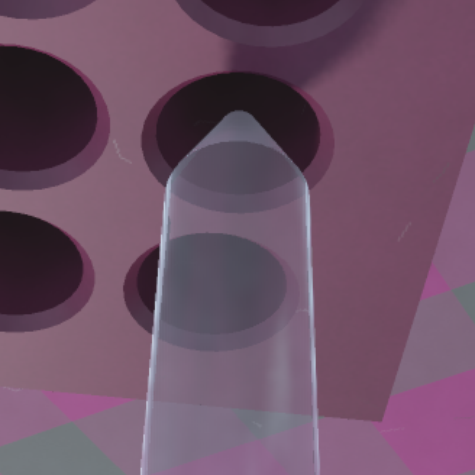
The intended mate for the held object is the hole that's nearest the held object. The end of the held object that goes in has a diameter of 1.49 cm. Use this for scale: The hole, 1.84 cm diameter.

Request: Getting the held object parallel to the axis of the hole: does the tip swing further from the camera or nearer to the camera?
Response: Nearer

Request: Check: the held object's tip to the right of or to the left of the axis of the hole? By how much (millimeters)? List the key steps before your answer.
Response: Tip at (239, 124), hole at (237, 144)
Gap along the axis ≈ 0.4 mm
Pushed straight in, it lands at (239, 122)
Its miss has a component of 0.6 px to the right
Scale that way ≈ 9.08 px/mm
Offset = 0.6 / 9.08 = 0.1 mm
=> Right, 0.1 mm

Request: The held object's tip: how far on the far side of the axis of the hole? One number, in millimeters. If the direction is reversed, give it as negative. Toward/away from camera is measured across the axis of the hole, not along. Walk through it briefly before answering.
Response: Tip at (239, 124), hole at (237, 144)
Gap along the axis ≈ 0.4 mm
Pushed straight in, it lands at (239, 122)
Its miss has a component of 22.4 px nearer to the camera
Scale that way ≈ 6.74 px/mm
Offset = 22.4 / 6.74 = 3.3 mm
=> -3.3

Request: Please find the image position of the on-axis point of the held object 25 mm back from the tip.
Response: (235, 274)

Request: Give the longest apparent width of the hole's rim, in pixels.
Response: 165 px

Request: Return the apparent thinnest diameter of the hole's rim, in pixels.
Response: 122 px

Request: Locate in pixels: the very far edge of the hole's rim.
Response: (236, 203)

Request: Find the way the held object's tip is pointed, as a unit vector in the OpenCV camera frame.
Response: [0.00, -0.59, 0.81]
